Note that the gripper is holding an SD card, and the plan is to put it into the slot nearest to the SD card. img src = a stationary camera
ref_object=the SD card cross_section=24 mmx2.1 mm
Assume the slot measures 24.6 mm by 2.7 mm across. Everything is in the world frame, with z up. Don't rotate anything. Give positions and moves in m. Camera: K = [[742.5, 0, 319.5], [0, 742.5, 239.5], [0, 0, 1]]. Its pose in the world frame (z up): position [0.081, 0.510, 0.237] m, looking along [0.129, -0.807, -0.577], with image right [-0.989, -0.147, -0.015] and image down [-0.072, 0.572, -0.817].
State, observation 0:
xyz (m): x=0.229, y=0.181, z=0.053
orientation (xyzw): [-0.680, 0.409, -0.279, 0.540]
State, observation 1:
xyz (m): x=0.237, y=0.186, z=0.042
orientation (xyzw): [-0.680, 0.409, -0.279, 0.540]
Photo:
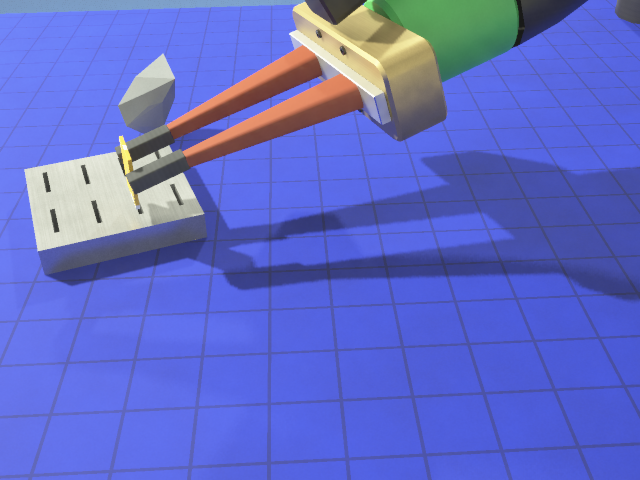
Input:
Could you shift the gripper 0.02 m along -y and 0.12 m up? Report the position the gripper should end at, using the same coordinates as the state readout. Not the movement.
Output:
x=0.237, y=0.166, z=0.162
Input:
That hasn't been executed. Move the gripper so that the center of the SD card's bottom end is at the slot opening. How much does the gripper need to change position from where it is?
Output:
x=0.002, y=-0.006, z=-0.008
